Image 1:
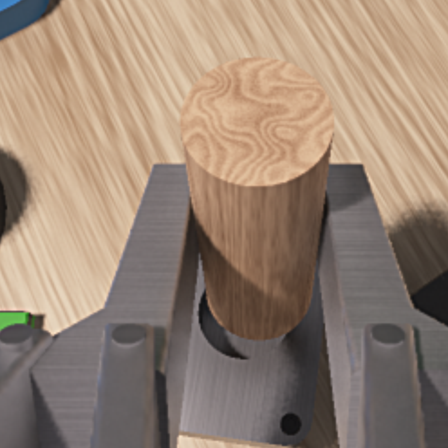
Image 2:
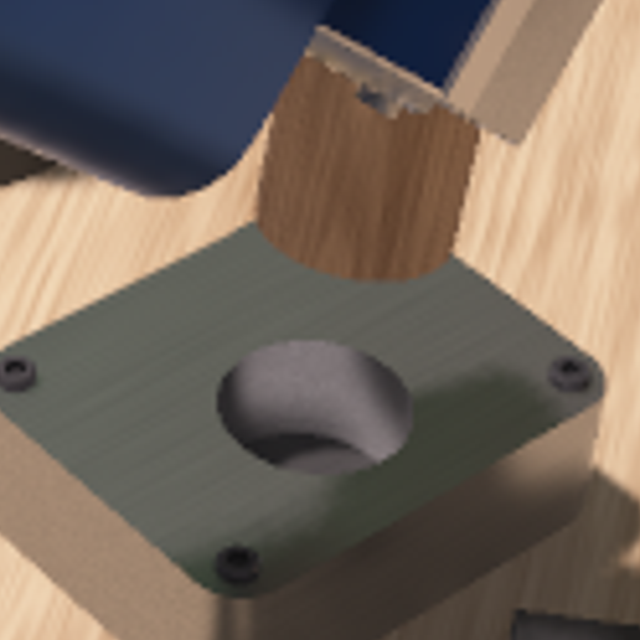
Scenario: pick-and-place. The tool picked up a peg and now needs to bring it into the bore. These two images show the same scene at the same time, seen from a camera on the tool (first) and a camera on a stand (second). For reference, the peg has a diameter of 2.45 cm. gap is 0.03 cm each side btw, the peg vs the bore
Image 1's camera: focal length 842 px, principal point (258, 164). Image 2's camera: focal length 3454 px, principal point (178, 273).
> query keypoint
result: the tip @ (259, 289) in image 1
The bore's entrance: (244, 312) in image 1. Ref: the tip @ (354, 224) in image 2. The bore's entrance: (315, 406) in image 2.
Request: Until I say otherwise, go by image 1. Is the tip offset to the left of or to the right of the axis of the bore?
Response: Right

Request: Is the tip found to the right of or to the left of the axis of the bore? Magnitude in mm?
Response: Right, 3.9 mm

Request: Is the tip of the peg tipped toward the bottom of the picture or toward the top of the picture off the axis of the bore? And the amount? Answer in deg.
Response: Down, 8.5 degrees

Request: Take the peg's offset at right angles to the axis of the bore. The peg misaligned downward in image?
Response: Yes
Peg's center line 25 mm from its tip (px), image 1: (258, 244)
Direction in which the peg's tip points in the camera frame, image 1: [0.01, 0.50, 0.86]
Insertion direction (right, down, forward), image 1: [0.00, 0.37, 0.93]
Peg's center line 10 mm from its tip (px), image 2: (369, 153)
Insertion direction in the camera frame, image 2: [-0.06, 0.76, 0.64]
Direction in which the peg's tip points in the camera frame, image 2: [-0.15, 0.82, 0.55]
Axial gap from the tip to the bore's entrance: 33.1 mm
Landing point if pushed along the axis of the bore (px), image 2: (330, 427)
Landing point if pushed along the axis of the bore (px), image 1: (259, 318)
